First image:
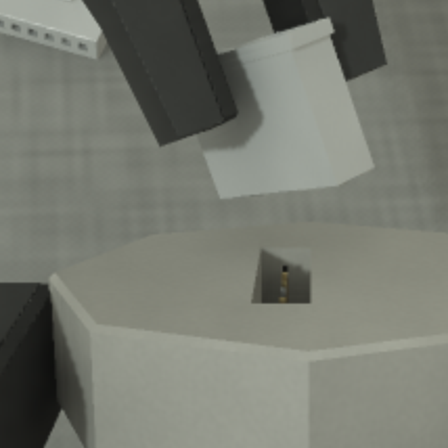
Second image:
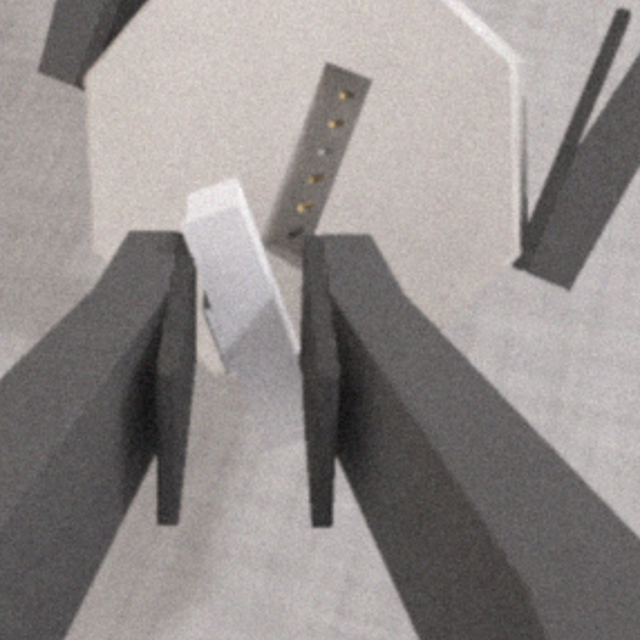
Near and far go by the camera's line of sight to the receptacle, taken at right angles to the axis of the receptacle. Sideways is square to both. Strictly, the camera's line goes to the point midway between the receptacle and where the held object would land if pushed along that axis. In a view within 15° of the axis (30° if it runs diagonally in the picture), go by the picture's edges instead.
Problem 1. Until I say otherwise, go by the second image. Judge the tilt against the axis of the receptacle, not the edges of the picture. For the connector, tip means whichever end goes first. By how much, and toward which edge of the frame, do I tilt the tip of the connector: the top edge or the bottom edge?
13° toward the bottom edge
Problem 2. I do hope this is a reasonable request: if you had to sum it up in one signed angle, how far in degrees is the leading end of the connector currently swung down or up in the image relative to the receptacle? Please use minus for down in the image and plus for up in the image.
+13°
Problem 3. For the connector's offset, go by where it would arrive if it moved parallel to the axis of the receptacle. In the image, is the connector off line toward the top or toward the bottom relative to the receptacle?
Toward the bottom
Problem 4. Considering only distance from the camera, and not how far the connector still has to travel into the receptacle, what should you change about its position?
Move it closer to the camera
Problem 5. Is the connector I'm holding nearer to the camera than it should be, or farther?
It's farther than it should be.
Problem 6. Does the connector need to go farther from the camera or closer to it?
Closer to the camera, by 12.5 mm.
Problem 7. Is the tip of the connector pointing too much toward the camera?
No
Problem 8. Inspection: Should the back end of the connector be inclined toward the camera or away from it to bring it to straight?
The back end should be inclined 14° away from the camera.
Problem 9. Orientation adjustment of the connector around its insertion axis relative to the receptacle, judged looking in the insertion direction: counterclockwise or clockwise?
clockwise
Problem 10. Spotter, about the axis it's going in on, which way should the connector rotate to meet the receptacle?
Clockwise
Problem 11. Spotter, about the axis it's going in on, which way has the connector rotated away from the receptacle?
Counterclockwise
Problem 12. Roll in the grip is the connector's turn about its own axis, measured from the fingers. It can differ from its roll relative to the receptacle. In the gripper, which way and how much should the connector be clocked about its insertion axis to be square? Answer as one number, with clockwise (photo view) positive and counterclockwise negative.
21°
